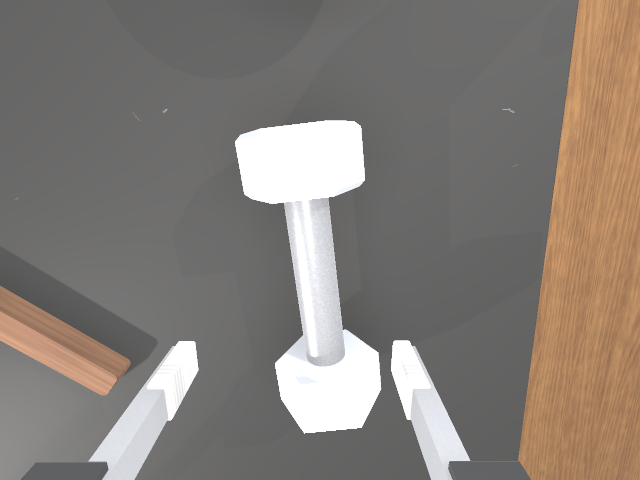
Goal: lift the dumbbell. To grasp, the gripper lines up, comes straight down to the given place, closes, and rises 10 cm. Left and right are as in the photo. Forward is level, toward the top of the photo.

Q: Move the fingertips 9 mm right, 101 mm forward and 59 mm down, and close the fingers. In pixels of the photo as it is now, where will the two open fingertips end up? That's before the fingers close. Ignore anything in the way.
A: [235, 111] and [396, 111]

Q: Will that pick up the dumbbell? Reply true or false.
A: false

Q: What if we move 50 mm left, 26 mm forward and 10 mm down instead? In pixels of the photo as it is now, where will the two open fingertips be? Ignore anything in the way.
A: [80, 289] and [271, 289]

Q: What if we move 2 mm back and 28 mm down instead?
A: [217, 324] and [379, 324]
